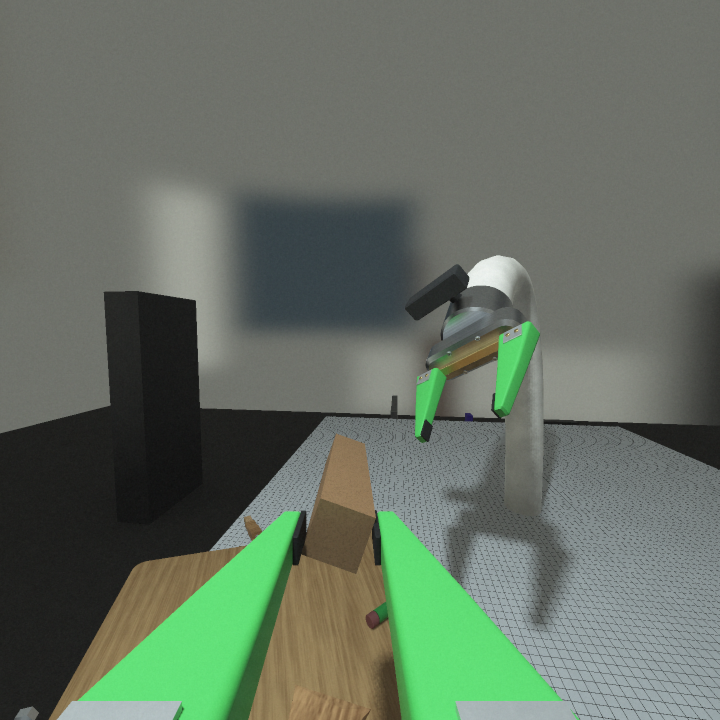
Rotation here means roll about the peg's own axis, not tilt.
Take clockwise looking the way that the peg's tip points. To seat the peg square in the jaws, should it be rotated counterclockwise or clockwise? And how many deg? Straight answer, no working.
20° counterclockwise
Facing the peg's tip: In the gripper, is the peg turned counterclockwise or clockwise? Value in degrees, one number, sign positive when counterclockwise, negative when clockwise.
20
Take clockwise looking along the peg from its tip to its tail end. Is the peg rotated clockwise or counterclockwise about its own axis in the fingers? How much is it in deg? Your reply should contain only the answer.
20° counterclockwise
